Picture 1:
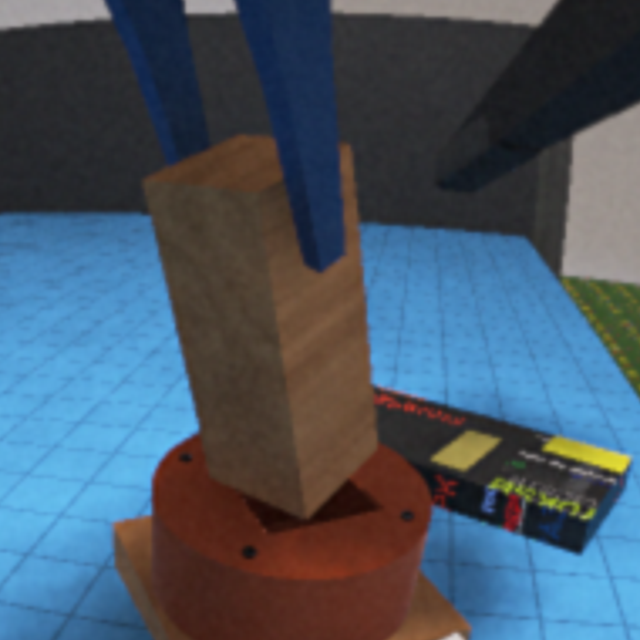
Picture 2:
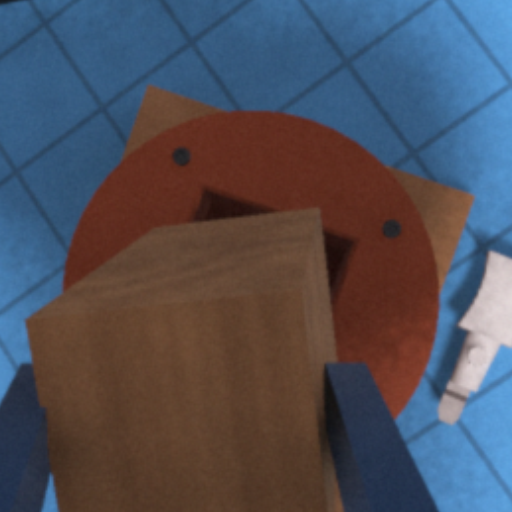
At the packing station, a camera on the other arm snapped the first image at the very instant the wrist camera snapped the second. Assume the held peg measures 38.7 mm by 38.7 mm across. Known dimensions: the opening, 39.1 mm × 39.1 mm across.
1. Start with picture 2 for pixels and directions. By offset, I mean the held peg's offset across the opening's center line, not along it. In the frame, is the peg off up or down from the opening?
down
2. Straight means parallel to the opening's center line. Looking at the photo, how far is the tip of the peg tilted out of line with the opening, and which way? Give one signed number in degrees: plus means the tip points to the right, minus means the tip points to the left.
3.9°
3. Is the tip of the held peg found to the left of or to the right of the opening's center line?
left
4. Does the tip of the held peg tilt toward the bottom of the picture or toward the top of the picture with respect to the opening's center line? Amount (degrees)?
13.0° up
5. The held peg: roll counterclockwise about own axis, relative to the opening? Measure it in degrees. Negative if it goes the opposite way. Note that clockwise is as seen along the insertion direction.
26.2
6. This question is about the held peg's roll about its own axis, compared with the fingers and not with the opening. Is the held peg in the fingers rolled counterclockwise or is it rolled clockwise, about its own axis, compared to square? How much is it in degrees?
7.9° counterclockwise
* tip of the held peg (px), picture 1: (294, 463)
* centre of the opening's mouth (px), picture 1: (299, 486)
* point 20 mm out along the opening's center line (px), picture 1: (305, 433)
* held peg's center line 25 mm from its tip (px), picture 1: (284, 398)
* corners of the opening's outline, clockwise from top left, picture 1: (221, 465), (323, 447), (380, 507), (270, 532)
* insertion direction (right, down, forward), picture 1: [-0.05, 0.86, 0.51]
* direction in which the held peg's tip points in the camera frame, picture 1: [0.16, 0.80, 0.59]
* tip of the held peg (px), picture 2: (246, 299)
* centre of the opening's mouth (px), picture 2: (252, 289)
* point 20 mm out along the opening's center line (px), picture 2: (250, 286)
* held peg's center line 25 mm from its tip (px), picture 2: (235, 322)
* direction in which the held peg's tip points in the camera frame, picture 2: [0.14, -0.21, 0.97]
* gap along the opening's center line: 0.010 m
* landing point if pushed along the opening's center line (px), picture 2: (247, 300)
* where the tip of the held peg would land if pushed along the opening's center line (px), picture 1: (291, 487)
